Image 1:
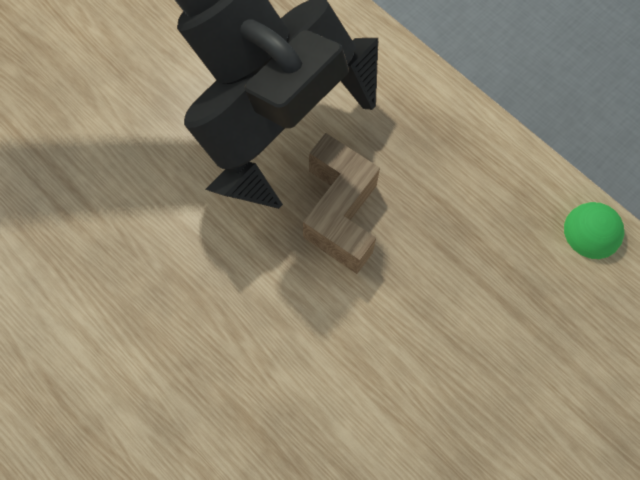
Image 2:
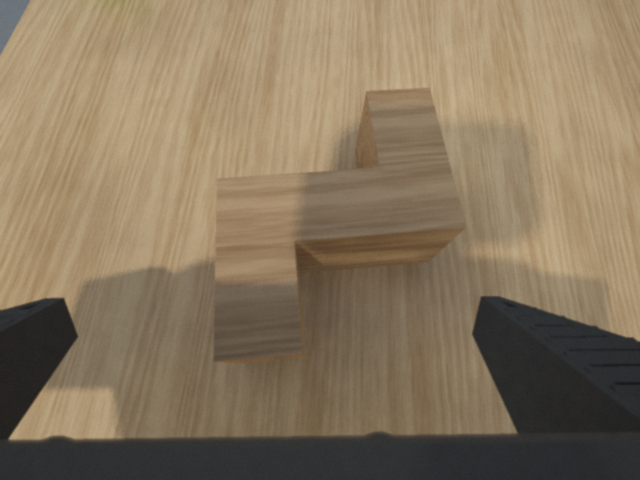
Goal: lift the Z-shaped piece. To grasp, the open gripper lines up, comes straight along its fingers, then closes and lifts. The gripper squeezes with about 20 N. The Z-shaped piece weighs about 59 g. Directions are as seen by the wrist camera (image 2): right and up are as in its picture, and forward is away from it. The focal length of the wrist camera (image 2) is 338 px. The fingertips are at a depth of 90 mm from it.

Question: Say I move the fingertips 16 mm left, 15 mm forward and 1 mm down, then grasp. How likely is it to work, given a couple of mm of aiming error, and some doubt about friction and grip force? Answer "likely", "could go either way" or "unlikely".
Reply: likely
